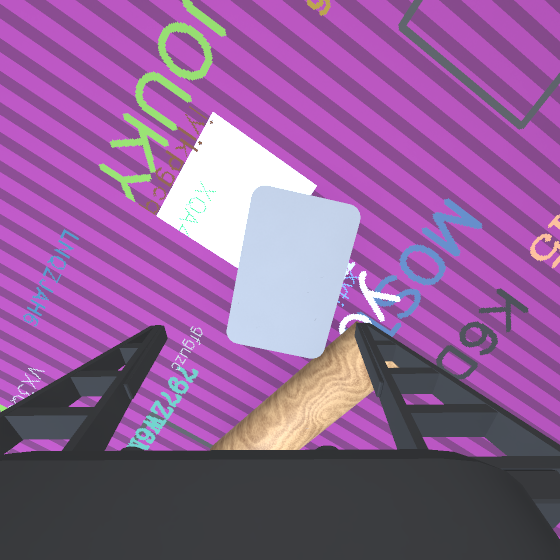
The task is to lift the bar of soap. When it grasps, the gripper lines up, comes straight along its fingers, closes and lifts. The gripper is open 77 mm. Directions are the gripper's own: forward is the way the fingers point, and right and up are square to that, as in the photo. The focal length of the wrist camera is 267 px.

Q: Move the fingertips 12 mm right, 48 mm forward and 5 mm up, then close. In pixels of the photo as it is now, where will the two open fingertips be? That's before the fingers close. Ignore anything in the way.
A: (219, 269) and (357, 267)

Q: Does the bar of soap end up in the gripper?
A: Yes

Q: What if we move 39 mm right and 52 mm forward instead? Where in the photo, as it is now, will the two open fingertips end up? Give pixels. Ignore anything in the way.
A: (267, 273) and (401, 271)

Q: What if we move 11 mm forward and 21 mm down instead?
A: (184, 351) and (344, 350)

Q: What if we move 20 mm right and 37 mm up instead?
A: (202, 246) and (427, 242)

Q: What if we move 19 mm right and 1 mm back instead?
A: (213, 332) and (403, 330)

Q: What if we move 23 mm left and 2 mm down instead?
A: (112, 336) and (298, 333)

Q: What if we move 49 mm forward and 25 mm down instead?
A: (205, 313) and (331, 311)
